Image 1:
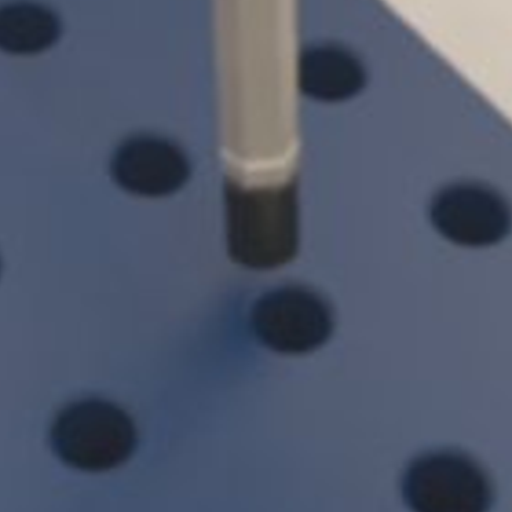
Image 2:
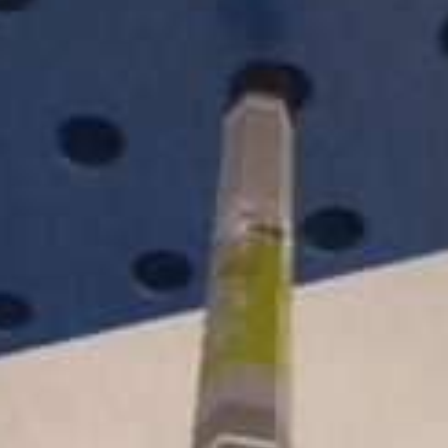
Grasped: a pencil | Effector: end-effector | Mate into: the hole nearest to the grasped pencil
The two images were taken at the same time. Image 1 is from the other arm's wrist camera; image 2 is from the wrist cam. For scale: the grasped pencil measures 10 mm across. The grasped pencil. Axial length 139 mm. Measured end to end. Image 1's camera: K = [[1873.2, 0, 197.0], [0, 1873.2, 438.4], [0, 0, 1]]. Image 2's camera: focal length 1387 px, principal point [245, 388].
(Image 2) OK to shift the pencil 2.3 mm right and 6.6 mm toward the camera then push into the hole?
Not yet. That move goes the wrong way. Tilt the pencil's back end 17 degrees away from the camera, pivoting on its leading end. Shift the pencil 2.3 mm right and 6.6 mm away from the camera. Then push it straight in.
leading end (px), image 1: [263, 252]
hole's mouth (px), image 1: [291, 316]
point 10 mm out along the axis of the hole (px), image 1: [298, 271]
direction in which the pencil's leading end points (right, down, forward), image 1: [0.05, 0.74, 0.67]
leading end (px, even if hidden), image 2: [260, 87]
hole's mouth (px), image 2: [275, 94]
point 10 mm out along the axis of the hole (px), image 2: [276, 134]
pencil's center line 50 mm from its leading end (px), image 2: [252, 238]
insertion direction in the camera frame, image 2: [0.00, -0.77, 0.64]
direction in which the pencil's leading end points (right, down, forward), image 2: [0.03, -0.56, 0.83]
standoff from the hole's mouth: 6.7 mm
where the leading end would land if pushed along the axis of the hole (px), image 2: [260, 61]
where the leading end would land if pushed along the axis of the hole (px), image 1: [258, 283]
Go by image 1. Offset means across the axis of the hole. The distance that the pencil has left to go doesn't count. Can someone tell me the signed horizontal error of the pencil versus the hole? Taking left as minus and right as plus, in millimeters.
-5.1 mm
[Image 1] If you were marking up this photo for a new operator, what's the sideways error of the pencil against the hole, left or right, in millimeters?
Left, 5.1 mm
